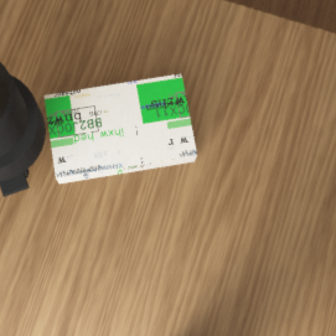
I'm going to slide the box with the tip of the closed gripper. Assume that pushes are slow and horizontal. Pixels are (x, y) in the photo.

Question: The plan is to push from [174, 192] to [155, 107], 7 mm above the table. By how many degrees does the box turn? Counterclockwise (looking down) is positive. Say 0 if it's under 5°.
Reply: 41
